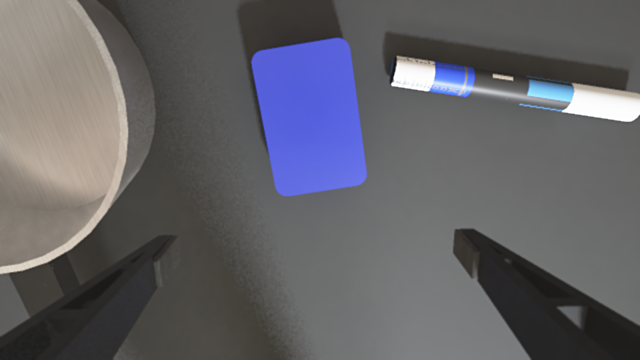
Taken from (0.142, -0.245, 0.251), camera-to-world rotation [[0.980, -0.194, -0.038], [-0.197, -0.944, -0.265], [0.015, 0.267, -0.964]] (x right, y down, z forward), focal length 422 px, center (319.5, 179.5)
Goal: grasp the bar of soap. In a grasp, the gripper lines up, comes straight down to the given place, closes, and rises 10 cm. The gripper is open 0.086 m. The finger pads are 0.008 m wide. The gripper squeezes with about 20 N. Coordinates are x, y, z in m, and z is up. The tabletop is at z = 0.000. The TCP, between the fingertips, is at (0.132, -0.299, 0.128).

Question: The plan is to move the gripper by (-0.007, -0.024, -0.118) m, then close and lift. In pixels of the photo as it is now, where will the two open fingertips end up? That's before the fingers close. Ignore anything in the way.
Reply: (239, 203) and (383, 200)

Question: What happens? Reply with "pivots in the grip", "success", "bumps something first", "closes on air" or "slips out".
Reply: closes on air
